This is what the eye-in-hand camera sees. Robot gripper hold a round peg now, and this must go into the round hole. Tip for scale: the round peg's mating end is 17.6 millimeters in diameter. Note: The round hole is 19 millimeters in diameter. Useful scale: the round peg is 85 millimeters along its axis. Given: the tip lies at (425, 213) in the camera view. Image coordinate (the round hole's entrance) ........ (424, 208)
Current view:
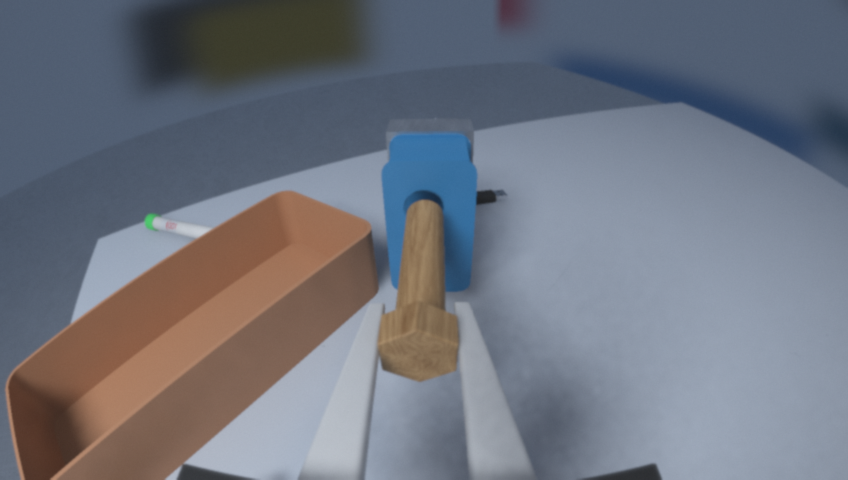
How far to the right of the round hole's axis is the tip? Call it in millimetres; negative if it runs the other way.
0

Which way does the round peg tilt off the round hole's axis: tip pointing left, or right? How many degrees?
0°

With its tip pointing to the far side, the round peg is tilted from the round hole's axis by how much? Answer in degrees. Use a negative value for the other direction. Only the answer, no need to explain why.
0

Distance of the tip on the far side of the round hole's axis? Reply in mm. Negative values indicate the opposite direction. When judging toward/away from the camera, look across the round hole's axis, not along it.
-1

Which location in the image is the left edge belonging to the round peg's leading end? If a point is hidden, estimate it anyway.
(410, 213)

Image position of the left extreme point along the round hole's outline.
(405, 207)

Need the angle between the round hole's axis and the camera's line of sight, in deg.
31°

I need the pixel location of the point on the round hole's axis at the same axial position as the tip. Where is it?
(424, 214)

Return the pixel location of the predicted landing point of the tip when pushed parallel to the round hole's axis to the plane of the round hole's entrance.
(425, 207)
